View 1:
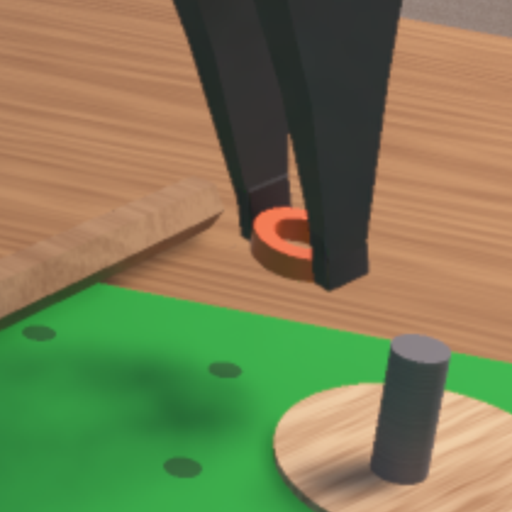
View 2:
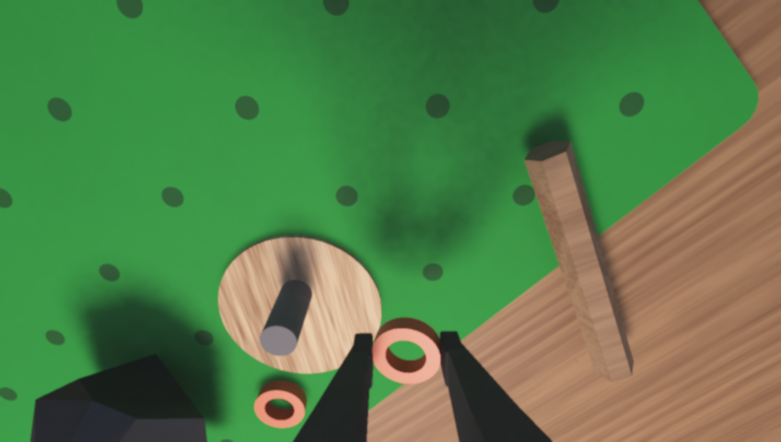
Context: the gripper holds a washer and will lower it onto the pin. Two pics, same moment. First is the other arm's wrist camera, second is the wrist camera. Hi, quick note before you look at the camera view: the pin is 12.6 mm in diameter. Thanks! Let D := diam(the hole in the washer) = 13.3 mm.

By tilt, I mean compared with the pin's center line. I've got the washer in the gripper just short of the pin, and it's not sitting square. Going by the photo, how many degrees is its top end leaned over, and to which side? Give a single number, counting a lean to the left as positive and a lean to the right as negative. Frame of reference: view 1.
-5.0°
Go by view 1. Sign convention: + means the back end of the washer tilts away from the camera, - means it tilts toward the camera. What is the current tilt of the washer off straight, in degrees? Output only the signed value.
-6.0
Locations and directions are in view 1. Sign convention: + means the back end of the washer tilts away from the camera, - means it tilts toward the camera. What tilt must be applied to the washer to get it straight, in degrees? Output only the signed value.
+6.0
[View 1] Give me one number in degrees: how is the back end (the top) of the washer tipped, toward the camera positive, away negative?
+6.0°
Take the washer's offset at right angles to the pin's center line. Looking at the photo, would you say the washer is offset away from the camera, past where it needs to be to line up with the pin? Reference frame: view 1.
Yes
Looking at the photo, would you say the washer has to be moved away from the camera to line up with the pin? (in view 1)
No
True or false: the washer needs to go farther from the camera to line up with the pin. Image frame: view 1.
False
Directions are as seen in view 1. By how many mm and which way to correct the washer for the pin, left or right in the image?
29.5 mm right
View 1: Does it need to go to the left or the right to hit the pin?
right
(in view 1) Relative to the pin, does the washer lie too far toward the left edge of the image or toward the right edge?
It lies too far toward the left edge.
